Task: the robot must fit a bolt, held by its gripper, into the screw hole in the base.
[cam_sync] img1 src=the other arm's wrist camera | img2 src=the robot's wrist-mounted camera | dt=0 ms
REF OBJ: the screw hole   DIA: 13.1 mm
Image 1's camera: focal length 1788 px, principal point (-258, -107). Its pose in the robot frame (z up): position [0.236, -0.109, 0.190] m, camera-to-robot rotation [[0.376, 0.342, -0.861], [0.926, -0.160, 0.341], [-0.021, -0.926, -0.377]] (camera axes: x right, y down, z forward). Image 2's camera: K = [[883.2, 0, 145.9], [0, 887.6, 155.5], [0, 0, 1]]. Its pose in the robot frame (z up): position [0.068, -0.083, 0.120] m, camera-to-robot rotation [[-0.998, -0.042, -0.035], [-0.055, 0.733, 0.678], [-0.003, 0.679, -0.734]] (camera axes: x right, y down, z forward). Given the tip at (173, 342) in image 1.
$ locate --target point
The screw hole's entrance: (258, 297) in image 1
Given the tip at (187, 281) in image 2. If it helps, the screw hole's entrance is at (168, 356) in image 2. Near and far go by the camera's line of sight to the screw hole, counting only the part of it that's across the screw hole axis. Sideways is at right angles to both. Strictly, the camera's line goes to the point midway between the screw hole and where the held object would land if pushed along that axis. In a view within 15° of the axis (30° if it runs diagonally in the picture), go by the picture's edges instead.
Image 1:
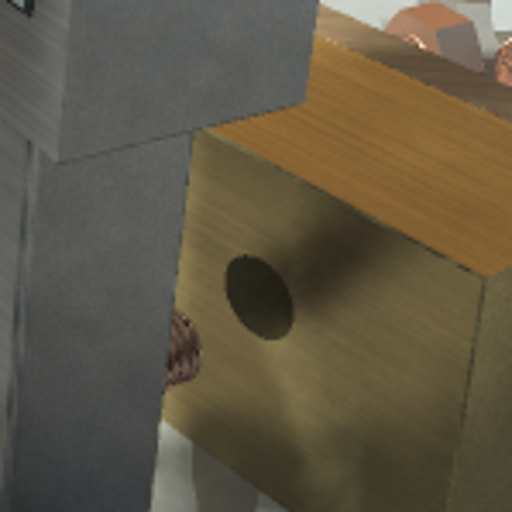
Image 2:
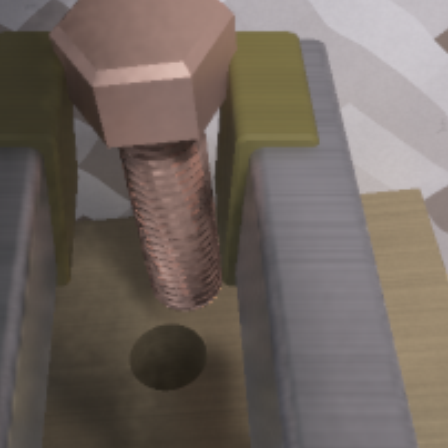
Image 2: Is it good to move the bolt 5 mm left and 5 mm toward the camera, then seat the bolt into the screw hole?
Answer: Not yet. Swing the bolt's rear end 7 degrees away from the camera, pivoting on its tip. Then make that move, and push it straight in.
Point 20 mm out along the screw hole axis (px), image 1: (162, 345)
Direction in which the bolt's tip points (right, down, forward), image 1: [0.84, -0.11, 0.54]
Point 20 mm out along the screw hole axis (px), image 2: (151, 280)
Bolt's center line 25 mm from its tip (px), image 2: (169, 186)
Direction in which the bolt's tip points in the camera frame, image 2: [0.13, 0.64, 0.76]
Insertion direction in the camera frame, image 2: [0.14, 0.73, 0.67]
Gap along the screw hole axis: 12 mm
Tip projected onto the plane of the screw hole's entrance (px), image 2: (195, 326)
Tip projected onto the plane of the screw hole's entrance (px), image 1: (231, 314)

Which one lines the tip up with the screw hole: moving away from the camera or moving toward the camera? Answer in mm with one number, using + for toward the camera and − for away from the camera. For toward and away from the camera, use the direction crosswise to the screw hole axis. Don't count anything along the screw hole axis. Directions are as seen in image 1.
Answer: +7
